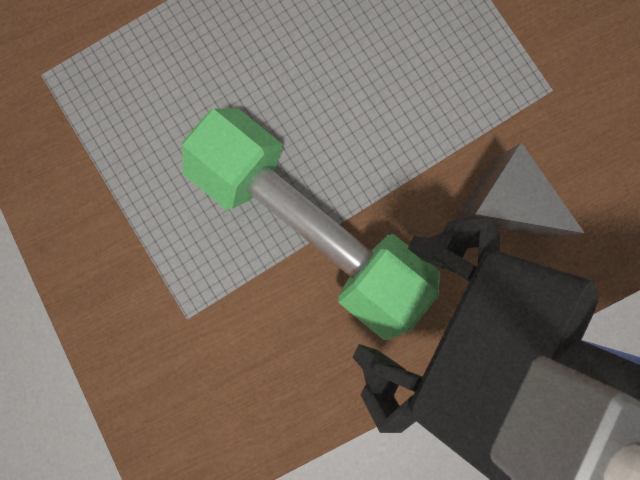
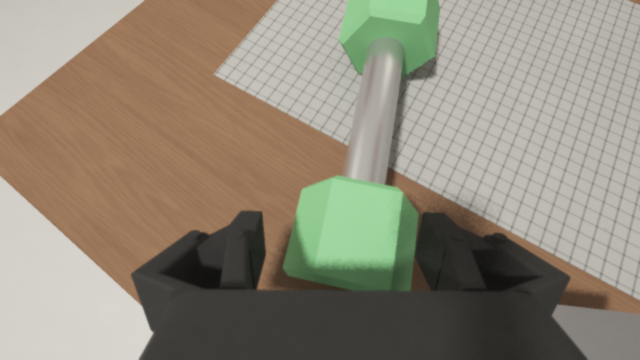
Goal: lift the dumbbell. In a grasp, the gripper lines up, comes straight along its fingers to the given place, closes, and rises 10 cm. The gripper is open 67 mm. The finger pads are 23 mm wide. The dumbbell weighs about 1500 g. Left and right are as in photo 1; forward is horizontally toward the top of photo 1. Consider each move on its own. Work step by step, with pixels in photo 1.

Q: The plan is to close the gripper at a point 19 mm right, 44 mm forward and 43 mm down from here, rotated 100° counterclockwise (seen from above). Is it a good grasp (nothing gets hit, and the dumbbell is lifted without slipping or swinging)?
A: Open fingertips: (364, 224) and (446, 250)
Their height above the table: 10 mm
Way in: a finger hits the triangular steel block at (492, 187).
Answer: No.

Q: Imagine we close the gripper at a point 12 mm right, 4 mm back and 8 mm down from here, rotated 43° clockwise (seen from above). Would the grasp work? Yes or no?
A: Open fingertips: (360, 322) and (454, 289)
Their height above the table: 44 mm
Way in: clear.
The fingers overlap it by 16 mm from their tips.
They meet a corner or a slope.
That's too steep for friction to hold.
Answer: No

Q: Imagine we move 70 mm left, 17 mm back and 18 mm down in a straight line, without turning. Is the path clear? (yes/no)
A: Path of the gripper's tip: (392, 300) to (287, 322)
Height above the table: 53 mm to 35 mm
After 6 mm, a finger hits the dumbbell at (414, 262).
Answer: no

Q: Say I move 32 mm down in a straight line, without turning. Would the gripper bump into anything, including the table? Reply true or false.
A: Path of the gripper's tip: (392, 300) to (383, 296)
Height above the table: 53 mm to 21 mm
After 10 mm, a finger hits the dumbbell at (419, 260).
Answer: true
